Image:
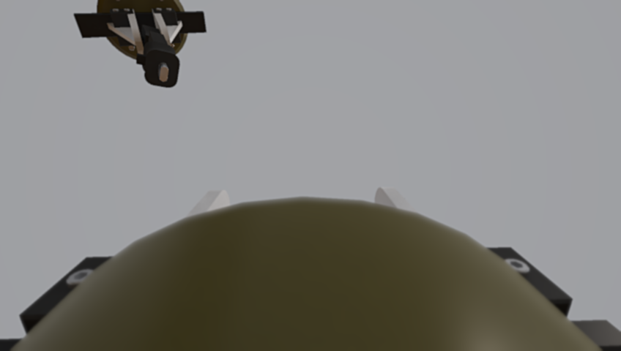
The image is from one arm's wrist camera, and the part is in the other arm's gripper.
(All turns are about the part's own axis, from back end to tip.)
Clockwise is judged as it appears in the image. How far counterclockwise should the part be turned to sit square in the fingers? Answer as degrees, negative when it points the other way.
18.4
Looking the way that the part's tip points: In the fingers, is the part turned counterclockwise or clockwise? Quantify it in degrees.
18.4 deg counterclockwise
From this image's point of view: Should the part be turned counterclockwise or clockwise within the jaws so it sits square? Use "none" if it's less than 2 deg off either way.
counterclockwise
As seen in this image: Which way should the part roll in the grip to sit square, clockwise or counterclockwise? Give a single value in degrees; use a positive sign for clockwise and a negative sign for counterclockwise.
-18.4
